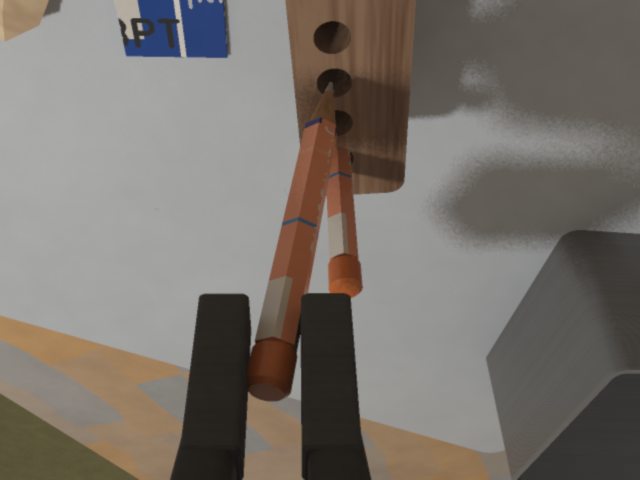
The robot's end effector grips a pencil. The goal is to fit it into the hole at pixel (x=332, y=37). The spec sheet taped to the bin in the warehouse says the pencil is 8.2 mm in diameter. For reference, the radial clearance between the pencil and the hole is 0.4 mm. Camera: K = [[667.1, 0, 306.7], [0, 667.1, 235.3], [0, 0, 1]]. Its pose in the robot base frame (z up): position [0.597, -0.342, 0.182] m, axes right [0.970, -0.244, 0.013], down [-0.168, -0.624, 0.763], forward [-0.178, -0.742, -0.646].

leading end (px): (331, 83)
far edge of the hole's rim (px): (333, 54)
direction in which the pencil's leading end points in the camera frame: [0.15, -0.75, 0.64]
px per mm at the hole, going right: 4.2
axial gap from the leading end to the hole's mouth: 0.2 mm
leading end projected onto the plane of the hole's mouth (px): (331, 82)
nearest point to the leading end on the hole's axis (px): (332, 38)
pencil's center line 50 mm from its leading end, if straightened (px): (340, 234)
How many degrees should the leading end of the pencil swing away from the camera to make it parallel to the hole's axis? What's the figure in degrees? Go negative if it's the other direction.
-1
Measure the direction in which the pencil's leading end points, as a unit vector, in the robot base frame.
[0.16, -0.04, -0.99]
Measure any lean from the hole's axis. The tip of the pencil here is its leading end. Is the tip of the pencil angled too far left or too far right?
Too far right
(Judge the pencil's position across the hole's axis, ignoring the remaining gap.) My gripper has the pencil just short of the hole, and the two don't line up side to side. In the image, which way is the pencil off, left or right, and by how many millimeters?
Left, 1.0 mm
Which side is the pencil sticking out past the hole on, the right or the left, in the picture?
left
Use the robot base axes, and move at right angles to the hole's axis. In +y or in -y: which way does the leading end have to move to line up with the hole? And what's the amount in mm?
+y, 12.5 mm
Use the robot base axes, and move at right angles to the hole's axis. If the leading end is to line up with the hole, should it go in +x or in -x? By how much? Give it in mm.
+x, 3.1 mm
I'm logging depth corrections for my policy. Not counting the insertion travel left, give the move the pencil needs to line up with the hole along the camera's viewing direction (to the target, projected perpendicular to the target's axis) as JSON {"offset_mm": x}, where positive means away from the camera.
{"offset_mm": -12.9}
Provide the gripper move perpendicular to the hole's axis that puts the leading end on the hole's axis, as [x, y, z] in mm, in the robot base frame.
[3.1, 12.5, 0.0]
